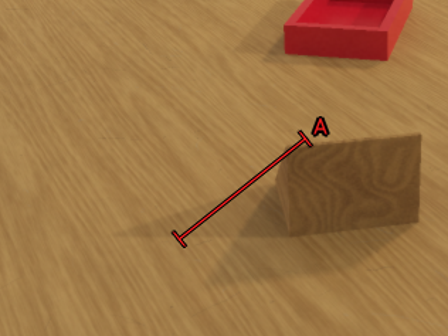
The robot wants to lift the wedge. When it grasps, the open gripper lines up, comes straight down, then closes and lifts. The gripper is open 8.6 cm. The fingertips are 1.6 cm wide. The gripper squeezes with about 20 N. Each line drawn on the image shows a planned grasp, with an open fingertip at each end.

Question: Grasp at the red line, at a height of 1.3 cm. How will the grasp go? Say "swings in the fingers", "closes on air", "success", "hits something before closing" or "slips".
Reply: slips
